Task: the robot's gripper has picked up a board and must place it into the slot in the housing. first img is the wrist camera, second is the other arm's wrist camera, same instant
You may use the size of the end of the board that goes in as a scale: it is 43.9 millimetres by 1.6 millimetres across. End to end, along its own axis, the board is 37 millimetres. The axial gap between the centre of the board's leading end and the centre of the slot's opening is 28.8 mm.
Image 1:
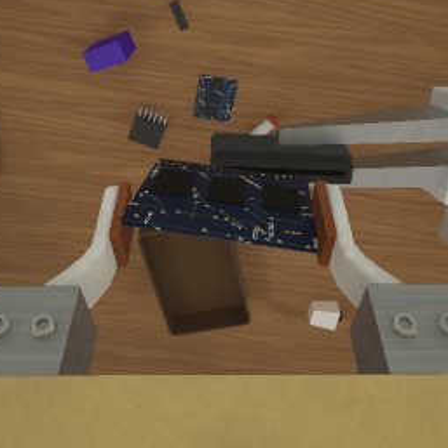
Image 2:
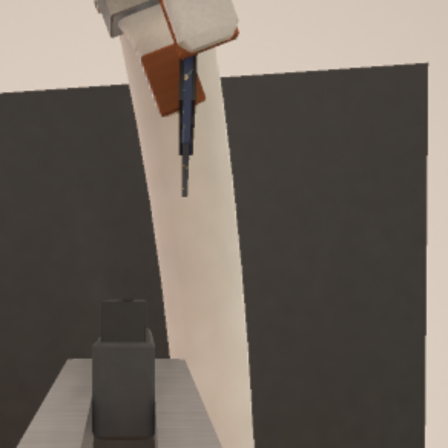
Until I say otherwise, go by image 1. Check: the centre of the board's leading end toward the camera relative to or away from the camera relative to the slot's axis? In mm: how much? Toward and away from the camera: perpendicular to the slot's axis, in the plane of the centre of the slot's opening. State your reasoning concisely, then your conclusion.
Image 1: leading end at (232, 170), slot at (283, 171)
Image 2: leading end at (185, 173), slot at (126, 300)
Let g be the gap along the axis, d the offset away from image 1's camera, and s the offset to the right in image 1
s ≈ -16.2 mm
In image 1 it looks -4.6 mm out along the axis: 0.44 g + 0.89 d + 0.1 s = -4.6
In image 2 it looks 29.1 mm out along the axis: 1.0 g - 0.01 s = 29.1
Solving: g = 28.9 mm, d = -17.7 mm
Answer: 17.7 mm toward
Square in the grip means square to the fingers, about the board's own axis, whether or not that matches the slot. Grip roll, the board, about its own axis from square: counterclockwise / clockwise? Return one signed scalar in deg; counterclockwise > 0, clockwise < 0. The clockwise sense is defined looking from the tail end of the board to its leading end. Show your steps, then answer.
Across its leading end, its midline runs from (159, 160) to (305, 180)
Square in the fingers, that would run from (159, 167) to (306, 173)
So it's rolled about 6° clockwise
Answer: -6
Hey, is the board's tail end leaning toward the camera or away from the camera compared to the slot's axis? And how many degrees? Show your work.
Leading end at (232, 170)
30 mm back along its center line: (221, 219)
If it were straight, that would be at (235, 224)
The difference has a component of 6.7 px toward the camera
At about 3.72 px/mm, that's 6.7 / 3.72 = 1.8 mm
Its tail end leans asin(1.8 / 30) = 3° that way, so its leading end points away from the camera
Answer: 3° toward
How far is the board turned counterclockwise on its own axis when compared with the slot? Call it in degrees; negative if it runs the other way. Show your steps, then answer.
Across its leading end, its midline runs from (159, 160) to (305, 180)
Matched to the slot, that would run from (159, 164) to (306, 176)
So it's rolled about 3° clockwise
Answer: -3
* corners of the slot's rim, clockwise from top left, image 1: (222, 166), (344, 171), (344, 177), (221, 172)
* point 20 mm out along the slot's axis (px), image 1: (291, 198)
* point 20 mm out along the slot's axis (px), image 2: (126, 201)
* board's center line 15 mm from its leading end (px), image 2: (187, 109)
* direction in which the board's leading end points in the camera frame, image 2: [-0.03, 1.00, 0.00]
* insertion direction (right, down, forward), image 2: [0.00, 0.99, 0.11]
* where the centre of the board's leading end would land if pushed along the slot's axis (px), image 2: (184, 299)
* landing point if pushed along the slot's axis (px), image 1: (230, 135)
